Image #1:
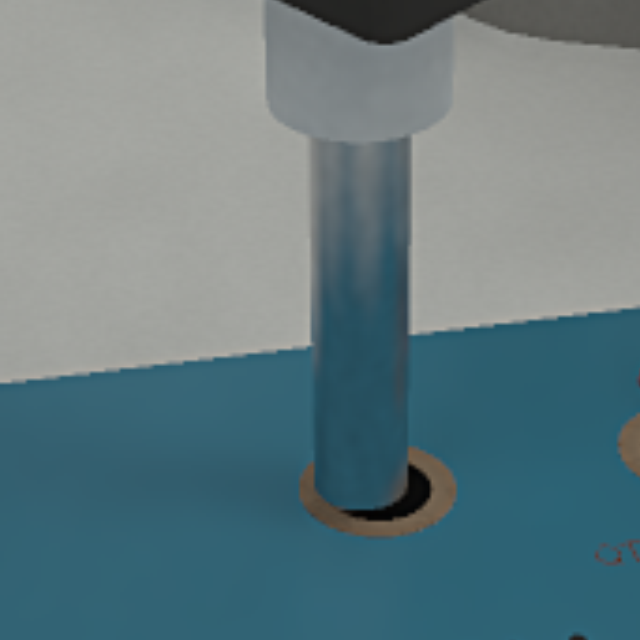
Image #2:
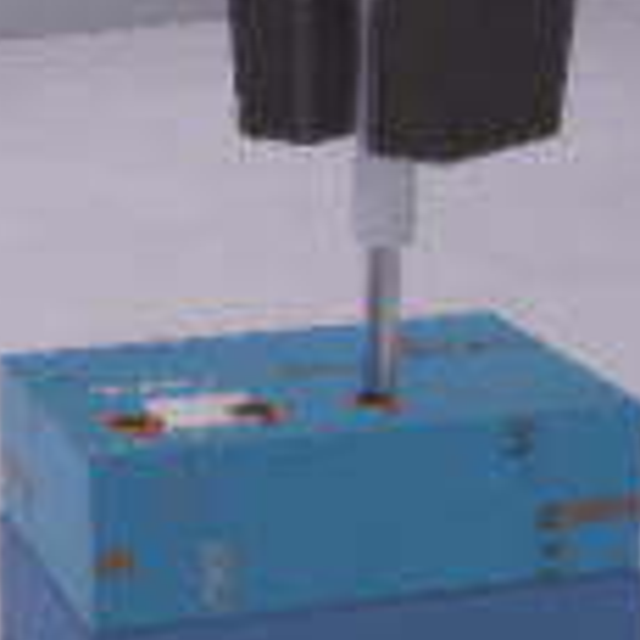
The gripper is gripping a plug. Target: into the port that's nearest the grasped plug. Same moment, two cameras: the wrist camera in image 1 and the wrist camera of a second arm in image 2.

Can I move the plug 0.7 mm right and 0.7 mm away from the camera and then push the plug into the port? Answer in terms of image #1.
No. Swing the plug's top 2° toward the camera, pivoting on its tip. Then make that move, and slide it straight in.

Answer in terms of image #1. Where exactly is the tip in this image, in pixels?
(360, 494)

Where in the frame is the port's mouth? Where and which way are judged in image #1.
(377, 489)

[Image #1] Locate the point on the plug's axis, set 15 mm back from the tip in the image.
(360, 170)

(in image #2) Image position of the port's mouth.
(372, 398)

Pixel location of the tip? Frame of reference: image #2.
(378, 395)

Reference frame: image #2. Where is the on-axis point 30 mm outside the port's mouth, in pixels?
(375, 137)

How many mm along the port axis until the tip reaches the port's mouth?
0.2 mm

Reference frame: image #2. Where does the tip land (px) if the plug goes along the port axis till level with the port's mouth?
(378, 397)

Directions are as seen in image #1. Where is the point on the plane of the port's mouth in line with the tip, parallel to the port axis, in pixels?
(360, 498)

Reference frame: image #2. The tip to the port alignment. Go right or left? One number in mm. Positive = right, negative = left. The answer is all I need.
-0.6

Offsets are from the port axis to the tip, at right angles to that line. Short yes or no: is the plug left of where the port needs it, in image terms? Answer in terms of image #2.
No
